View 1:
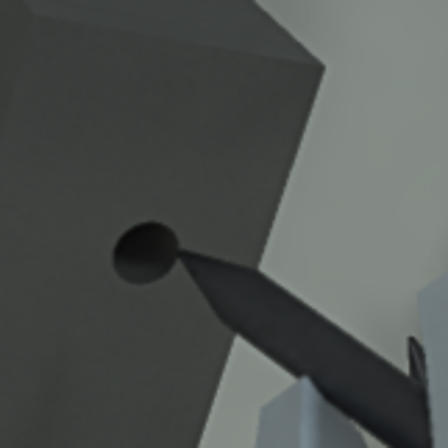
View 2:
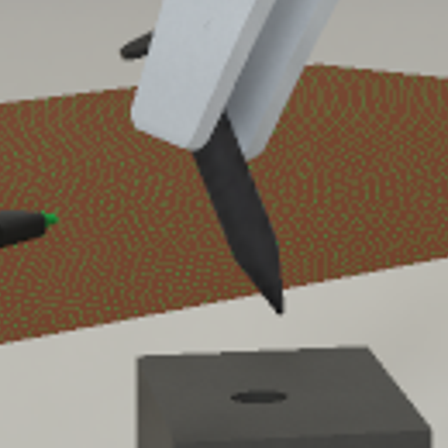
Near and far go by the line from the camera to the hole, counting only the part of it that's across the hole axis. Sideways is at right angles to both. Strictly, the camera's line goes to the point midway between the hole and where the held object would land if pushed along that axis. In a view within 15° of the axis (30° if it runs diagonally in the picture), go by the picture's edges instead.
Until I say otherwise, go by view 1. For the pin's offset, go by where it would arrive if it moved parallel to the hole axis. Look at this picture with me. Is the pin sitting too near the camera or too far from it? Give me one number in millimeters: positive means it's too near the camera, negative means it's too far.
+5.6 mm
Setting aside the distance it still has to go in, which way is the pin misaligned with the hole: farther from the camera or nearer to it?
Nearer
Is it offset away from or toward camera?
Toward
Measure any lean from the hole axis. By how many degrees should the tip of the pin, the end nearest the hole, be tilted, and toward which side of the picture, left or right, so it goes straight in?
15° to the right
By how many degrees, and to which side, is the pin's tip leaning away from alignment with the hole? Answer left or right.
15 degrees, left
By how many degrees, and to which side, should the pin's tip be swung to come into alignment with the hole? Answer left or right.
15 degrees, right
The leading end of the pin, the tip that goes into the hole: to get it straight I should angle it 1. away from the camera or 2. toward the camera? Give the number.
1
